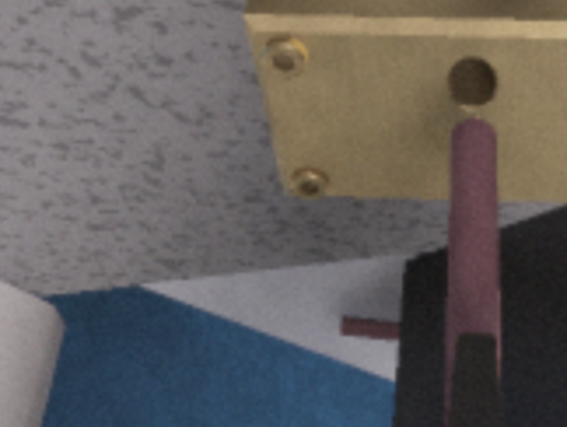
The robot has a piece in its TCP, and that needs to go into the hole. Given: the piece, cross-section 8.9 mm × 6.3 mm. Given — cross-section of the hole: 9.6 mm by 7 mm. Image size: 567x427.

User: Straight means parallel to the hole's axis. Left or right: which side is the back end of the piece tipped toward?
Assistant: Right
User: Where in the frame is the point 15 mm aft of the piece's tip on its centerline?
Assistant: (473, 229)
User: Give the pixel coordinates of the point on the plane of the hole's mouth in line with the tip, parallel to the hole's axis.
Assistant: (476, 80)
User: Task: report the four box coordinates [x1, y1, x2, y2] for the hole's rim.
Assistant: [448, 58, 496, 108]
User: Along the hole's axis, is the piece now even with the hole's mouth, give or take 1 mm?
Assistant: No
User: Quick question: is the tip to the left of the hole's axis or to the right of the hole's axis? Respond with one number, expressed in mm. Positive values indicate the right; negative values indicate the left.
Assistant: 1
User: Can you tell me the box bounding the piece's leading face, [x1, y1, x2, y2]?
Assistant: [453, 117, 493, 153]
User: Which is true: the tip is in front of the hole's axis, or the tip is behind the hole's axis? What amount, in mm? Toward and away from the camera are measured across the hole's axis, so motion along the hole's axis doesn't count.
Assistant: 1 mm in front
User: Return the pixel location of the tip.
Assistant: (473, 135)
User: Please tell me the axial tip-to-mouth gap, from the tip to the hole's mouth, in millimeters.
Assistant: 12
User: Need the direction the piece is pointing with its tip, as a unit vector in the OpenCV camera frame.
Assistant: [0.00, -0.83, 0.56]
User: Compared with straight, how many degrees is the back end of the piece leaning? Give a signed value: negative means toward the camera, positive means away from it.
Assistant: +8°
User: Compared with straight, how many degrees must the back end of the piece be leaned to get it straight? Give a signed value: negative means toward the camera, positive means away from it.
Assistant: -8°
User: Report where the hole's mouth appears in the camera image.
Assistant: (472, 84)
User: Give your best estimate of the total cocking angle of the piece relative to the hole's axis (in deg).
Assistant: 9
